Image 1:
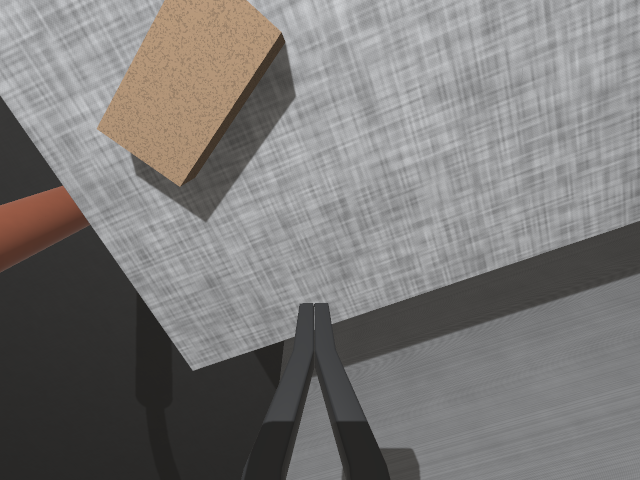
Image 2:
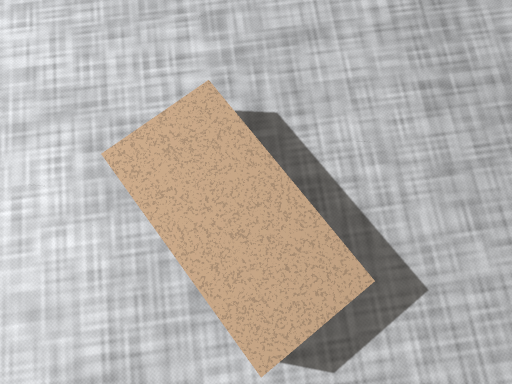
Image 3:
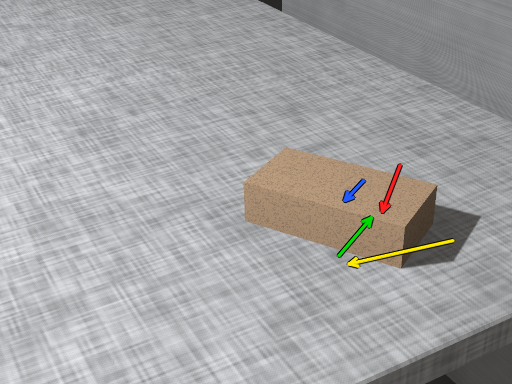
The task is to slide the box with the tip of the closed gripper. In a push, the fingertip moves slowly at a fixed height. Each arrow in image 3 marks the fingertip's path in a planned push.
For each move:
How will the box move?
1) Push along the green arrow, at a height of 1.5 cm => It slides, and turns counterclockwise by about 30° (seen from above).
